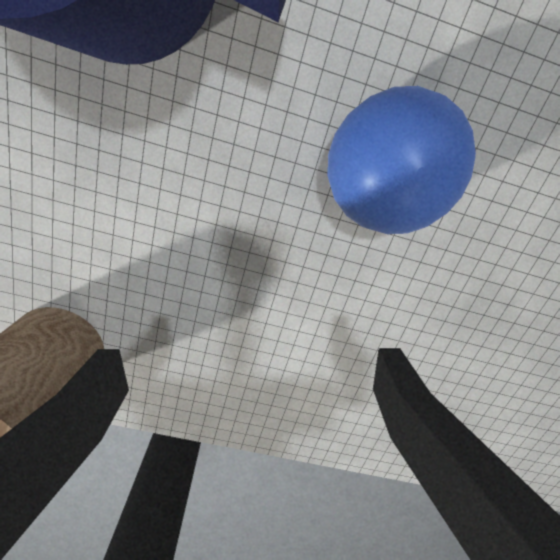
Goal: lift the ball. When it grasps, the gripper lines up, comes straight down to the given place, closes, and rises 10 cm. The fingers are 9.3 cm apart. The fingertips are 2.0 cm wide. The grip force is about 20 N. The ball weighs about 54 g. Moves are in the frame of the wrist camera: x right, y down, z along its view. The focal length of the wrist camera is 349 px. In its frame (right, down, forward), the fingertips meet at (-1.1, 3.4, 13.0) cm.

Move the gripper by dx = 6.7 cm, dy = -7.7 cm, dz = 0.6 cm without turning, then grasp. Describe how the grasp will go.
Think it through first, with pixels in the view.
Open fingertips: (304, 166) and (543, 166)
Their height above the table: 3.5 cm
Way in: clear.
The fingers overlap it by 2.1 cm from their tips.
Width at the pads: 5.3 cm
Once gripped, the pads press on it about 10° from head-on.
Weight: about 54 g
Center of mass: (396, 164), 0.1 cm horizontally from the middle of where it's gripped
The pads can hold that.
Answer: It's held firmly, and lifts cleanly.
